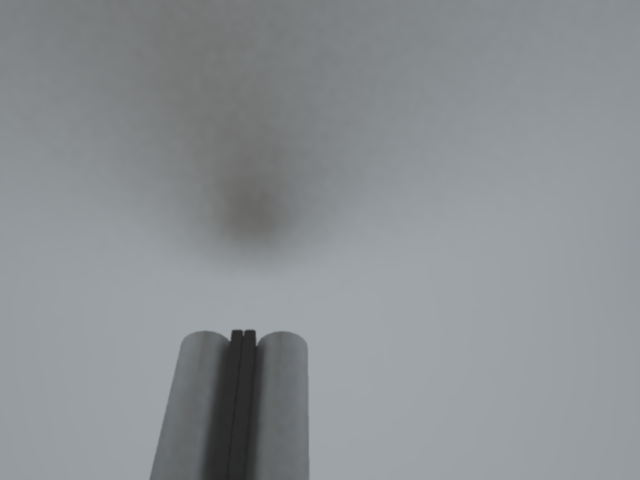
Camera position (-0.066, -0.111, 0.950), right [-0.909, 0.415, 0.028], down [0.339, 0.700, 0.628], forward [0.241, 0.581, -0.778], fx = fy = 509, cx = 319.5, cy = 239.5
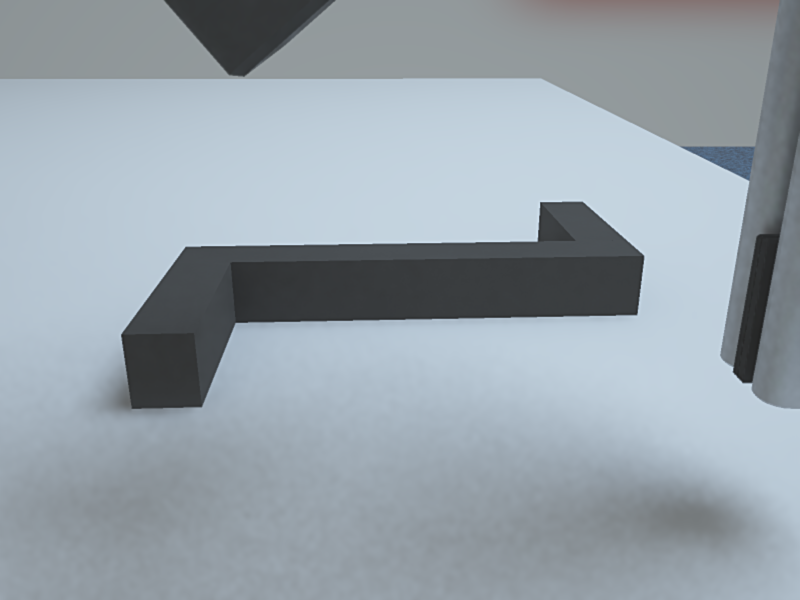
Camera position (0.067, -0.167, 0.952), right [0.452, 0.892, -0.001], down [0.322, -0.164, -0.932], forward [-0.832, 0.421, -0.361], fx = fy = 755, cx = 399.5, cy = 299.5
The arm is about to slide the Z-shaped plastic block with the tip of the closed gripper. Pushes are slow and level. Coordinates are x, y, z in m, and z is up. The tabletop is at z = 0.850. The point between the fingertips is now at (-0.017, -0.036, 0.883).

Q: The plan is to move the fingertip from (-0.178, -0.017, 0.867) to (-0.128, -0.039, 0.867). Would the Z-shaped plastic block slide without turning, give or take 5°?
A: No
